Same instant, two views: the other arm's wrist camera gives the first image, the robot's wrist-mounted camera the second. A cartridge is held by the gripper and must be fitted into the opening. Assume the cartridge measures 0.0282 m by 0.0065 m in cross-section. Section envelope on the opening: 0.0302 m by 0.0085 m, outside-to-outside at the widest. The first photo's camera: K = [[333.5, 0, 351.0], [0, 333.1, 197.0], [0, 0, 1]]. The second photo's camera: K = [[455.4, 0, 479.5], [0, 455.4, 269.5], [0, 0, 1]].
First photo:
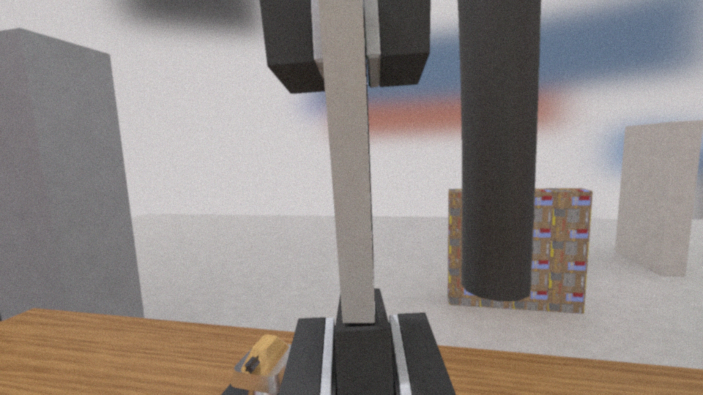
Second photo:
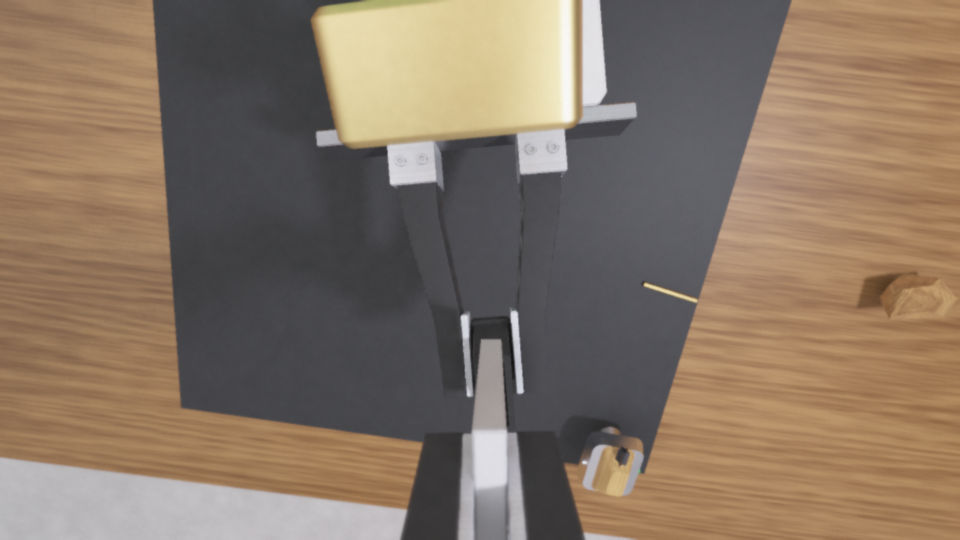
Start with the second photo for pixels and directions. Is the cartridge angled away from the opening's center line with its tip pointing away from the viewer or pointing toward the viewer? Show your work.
If it were straight, the cartridge would be seen about 39° from end-on
It's seen about 21° from end-on
Its rear end leans 39 - 21 = 18° toward the viewer, so its tip points away from the viewer
Answer: away
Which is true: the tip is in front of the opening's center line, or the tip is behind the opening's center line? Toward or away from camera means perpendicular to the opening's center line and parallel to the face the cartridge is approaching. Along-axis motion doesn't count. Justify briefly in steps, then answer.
The second photo: tip at (491, 380), opening at (494, 395)
The first photo: tip at (360, 285), opening at (361, 305)
Let g be the gap along the axis, d the offset away from the second photo's camera, and s the offset to the right in the second photo
s ≈ -0.9 mm
In the second photo it looks -4.8 mm out along the axis: 0.66 g + 0.75 d = -4.8
In the first photo it looks 4.8 mm out along the axis: 0.95 g + 0.31 d + 0.01 s = 4.8
Solving: g = 10.0 mm, d = -15.2 mm
Answer: in front
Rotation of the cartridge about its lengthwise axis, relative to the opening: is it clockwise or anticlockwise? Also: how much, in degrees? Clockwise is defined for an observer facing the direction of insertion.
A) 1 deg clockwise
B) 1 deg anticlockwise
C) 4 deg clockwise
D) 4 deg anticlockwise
C
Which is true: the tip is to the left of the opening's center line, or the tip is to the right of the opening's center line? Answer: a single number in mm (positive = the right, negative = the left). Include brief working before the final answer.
Tip at (491, 380), opening at (494, 395)
Gap along the axis ≈ 10.1 mm
Pushed straight in, it lands at (491, 361)
Its miss has a component of 2.5 px to the left
Scale that way ≈ 2.81 px/mm
Offset = 2.5 / 2.81 = 0.9 mm
Answer: -0.9
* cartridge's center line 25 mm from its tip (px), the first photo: (355, 186)
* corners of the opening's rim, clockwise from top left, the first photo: (347, 291), (373, 290), (379, 325), (344, 327)
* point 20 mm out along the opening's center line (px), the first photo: (357, 236)
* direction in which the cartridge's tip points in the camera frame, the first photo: [0.05, 0.95, 0.32]
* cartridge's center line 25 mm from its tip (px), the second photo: (491, 414)
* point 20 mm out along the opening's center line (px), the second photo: (496, 437)
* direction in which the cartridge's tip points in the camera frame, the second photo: [0.03, -0.13, 0.99]
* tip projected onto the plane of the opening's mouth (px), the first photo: (362, 326)
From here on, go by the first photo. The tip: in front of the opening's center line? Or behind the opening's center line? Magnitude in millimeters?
15.2 mm in front
